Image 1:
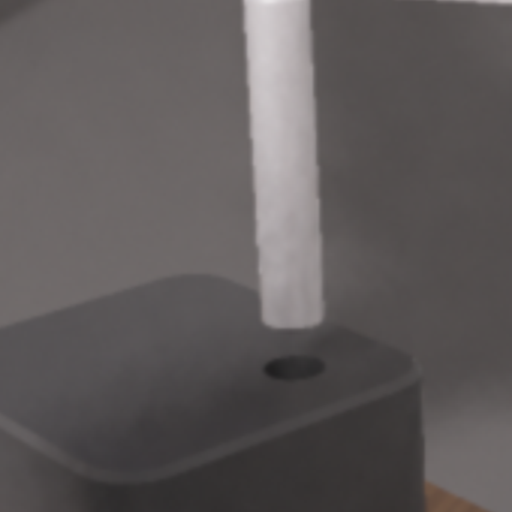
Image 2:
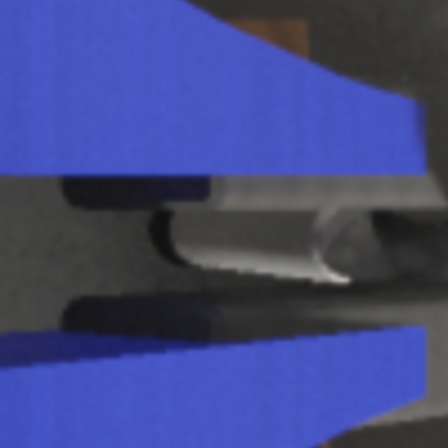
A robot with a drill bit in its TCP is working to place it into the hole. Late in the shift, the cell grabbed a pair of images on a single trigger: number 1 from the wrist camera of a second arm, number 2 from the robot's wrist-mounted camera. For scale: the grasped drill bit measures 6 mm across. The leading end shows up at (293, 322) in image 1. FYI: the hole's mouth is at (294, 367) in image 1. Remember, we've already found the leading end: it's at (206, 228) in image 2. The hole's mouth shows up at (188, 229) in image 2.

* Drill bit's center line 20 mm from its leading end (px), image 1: (283, 124)
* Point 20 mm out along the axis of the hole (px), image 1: (284, 172)
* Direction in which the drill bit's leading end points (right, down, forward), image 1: [0.04, 0.94, 0.35]
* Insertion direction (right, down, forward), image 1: [0.04, 0.94, 0.35]
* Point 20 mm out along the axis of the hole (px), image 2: (269, 234)
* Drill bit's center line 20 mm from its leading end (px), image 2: (292, 234)
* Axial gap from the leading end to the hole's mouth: 5 mm
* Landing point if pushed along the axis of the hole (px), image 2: (189, 227)
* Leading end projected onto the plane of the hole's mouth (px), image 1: (295, 367)
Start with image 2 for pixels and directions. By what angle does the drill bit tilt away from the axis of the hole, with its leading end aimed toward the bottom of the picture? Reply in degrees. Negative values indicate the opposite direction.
0
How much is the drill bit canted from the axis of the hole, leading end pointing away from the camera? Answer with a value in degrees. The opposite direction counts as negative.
0
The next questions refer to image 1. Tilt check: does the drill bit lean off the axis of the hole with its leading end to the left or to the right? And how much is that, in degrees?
0°
